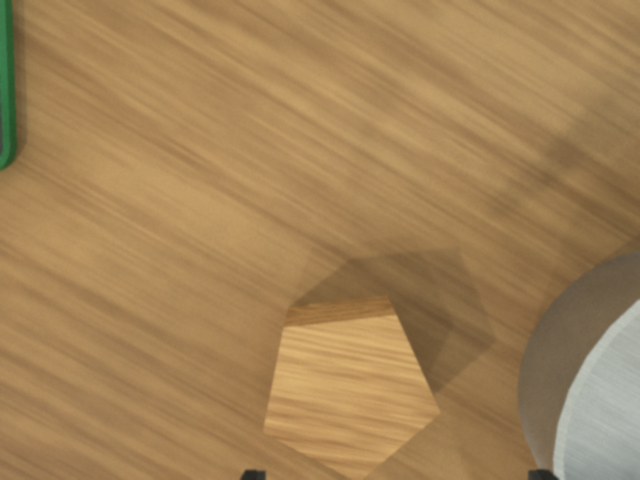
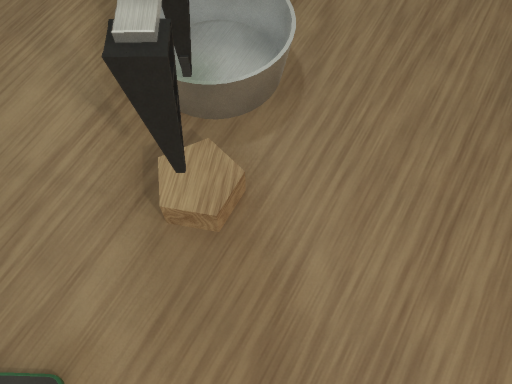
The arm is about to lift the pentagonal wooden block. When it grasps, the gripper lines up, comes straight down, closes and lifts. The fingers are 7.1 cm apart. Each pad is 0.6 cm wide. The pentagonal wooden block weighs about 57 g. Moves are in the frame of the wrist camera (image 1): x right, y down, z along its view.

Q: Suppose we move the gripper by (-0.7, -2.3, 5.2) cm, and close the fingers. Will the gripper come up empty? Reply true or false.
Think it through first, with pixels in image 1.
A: Open fingertips: (262, 353) and (454, 352)
Their height above the table: 3.5 cm
Way in: clear.
Between the pads: nothing. They close 0.5 cm short of it.
Answer: true

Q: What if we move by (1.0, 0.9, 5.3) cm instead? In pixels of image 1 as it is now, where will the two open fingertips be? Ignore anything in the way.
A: (307, 439) and (498, 439)
